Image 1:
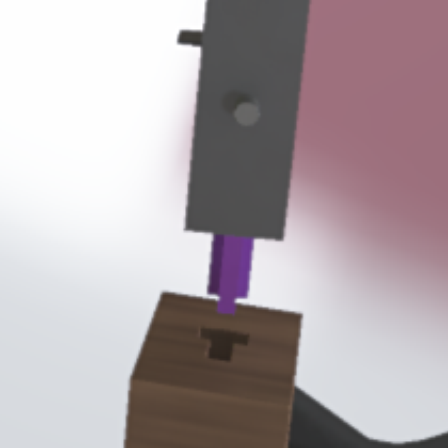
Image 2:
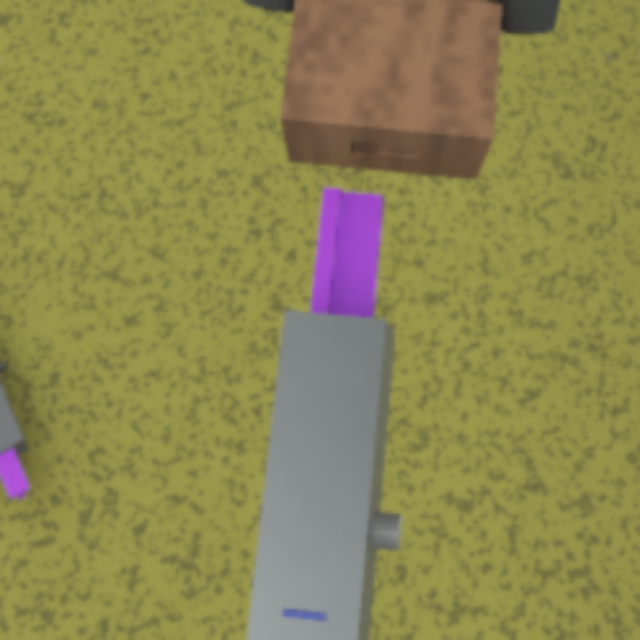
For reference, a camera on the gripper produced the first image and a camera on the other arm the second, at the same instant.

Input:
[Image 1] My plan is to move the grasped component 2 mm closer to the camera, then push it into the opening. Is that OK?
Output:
No. Roll the grasped component 5.4° clockwise, as seen from its rear end. Then make that move, and slide it straight in.
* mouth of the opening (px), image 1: (221,344)
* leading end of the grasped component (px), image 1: (226,301)
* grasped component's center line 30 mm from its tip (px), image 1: (251,57)
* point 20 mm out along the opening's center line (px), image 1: (237,182)
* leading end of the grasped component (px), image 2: (355,194)
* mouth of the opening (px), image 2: (384,151)
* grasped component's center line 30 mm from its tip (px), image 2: (316,581)
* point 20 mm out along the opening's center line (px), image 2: (362,393)
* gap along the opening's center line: 4 mm
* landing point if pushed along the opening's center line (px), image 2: (359,148)
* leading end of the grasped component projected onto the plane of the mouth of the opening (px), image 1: (223,332)
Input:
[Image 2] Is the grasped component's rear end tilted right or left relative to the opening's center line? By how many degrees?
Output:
0.0°
